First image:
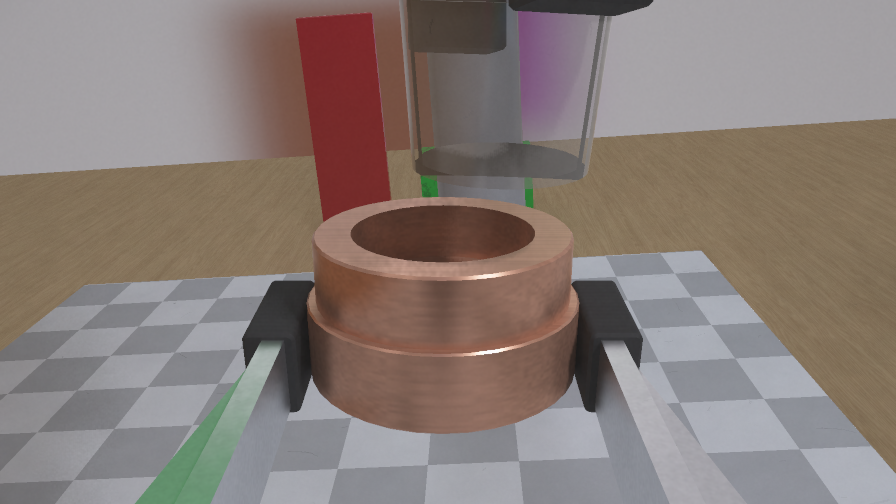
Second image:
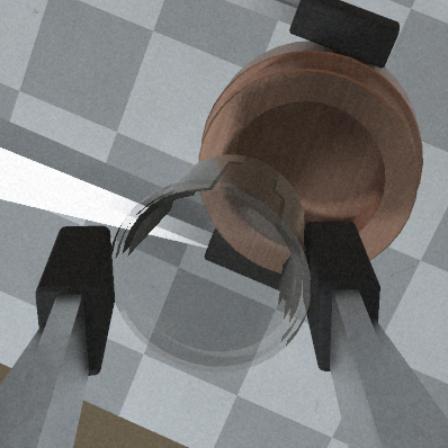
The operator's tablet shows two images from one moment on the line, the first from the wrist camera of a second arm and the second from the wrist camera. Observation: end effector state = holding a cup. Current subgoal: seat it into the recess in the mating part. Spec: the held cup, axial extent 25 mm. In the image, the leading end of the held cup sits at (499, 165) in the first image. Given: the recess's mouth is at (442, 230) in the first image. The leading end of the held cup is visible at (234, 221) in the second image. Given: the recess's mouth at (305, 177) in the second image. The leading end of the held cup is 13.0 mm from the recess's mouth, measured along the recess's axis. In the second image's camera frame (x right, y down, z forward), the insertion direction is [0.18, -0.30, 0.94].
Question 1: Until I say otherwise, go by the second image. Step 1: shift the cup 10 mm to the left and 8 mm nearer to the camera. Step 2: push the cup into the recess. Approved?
Not yet. That move goes the wrong way. Shift the cup 10 mm to the right and 8 mm nearer to the camera. Then guide it straight in.
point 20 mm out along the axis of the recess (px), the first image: (442, 107)
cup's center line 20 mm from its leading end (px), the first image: (504, 21)
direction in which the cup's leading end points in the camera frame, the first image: [-0.01, 0.94, 0.35]
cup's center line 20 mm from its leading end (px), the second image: (213, 267)
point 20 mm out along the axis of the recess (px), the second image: (297, 215)
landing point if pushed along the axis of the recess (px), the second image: (244, 197)
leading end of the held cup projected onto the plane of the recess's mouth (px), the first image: (497, 249)
